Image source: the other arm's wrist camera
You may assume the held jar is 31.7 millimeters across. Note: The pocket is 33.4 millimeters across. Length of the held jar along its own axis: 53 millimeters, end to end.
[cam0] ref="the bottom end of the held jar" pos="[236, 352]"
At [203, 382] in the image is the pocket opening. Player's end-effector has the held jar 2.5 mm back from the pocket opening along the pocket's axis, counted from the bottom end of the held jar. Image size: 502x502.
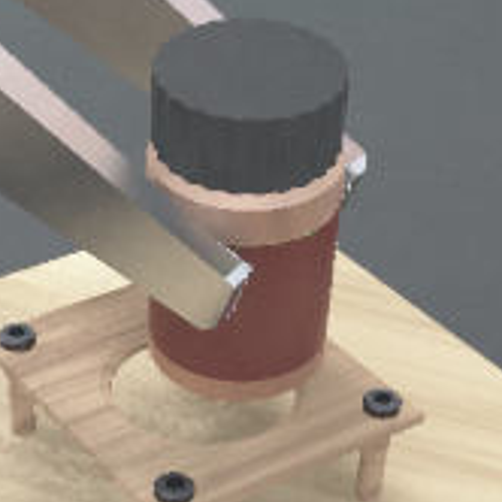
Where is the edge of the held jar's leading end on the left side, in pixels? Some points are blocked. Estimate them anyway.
[160, 348]

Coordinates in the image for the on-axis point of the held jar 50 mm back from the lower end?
[249, 84]

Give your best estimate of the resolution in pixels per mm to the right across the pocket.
5.6

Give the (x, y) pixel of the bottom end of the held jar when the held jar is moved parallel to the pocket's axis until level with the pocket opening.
[235, 363]

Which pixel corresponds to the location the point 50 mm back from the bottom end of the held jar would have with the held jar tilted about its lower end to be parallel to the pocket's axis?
[254, 73]

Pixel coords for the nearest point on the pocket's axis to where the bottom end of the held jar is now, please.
[204, 370]

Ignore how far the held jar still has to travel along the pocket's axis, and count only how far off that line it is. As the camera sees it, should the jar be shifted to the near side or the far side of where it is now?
the near side

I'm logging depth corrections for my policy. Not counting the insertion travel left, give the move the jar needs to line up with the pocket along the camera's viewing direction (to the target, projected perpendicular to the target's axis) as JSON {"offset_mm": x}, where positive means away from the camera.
{"offset_mm": -6.3}

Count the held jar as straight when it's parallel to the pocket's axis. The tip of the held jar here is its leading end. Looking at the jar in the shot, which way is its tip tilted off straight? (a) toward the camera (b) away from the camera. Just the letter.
b
